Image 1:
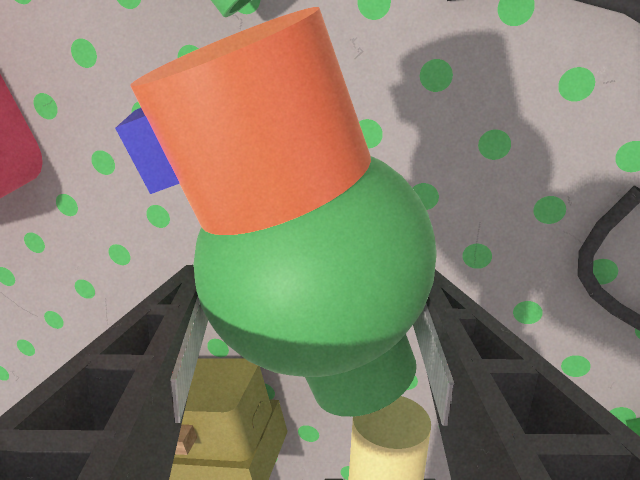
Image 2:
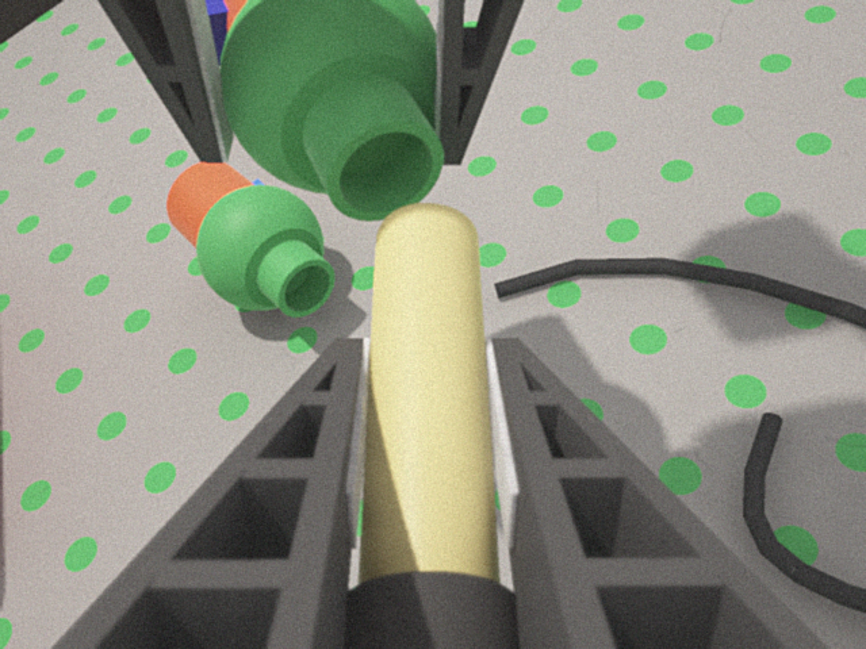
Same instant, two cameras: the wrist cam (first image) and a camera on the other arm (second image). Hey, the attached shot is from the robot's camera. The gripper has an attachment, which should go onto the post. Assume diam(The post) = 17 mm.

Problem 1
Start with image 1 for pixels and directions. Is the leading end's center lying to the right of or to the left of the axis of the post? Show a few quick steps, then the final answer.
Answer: Leading end at (364, 377), post at (391, 419)
Gap along the axis ≈ 13.7 mm
Pushed straight on, it lands at (360, 429)
Its miss has a component of 30.1 px to the left
Scale that way ≈ 4.69 px/mm
Offset = 30.1 / 4.69 = 6.4 mm
Final answer: Left

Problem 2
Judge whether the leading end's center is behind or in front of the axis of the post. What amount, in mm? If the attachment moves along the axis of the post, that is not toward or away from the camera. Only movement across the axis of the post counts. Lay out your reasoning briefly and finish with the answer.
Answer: Image 1: leading end at (364, 377), post at (391, 419)
Image 2: leading end at (386, 174), post at (427, 241)
Let g be the gap along the axis, d the offset away from image 1's camera, and s the offset to the right in image 1
s ≈ -6.4 mm
In image 1 it looks 7.4 mm out along the axis: 0.75 g + 0.66 d + 0.02 s = 7.4
In image 2 it looks 11.7 mm out along the axis: 0.7 g - 0.71 d + 0.11 s = 11.7
Solving: g = 13.6 mm, d = -4.1 mm
Final answer: 4.1 mm in front

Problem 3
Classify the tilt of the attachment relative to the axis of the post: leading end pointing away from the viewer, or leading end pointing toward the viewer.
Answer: Away

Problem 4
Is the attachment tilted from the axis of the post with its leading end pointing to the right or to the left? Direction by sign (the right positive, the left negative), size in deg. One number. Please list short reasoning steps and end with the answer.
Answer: Leading end at (364, 377)
50 mm back along its center line: (270, 154)
If it were straight, that would be at (383, 135)
The difference has a component of 109.0 px to the left
At about 5.93 px/mm, that's 109.0 / 5.93 = 18.4 mm
Its tail end leans asin(18.4 / 50) = 22° that way, so its leading end points to the right
Final answer: +22

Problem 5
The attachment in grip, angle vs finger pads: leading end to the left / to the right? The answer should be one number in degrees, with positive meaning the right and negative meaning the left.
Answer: +22

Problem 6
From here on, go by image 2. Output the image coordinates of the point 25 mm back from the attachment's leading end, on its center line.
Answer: (341, 95)

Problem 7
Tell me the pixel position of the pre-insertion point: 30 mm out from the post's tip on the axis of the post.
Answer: (426, 130)

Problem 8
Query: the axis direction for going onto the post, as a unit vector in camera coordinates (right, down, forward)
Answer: [0.01, 0.77, -0.64]

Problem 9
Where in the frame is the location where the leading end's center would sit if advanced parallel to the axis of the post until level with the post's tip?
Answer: (384, 228)

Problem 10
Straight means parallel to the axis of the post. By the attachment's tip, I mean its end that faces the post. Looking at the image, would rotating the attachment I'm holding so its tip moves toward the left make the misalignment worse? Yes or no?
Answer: No

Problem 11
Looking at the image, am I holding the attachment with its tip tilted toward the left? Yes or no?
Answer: No
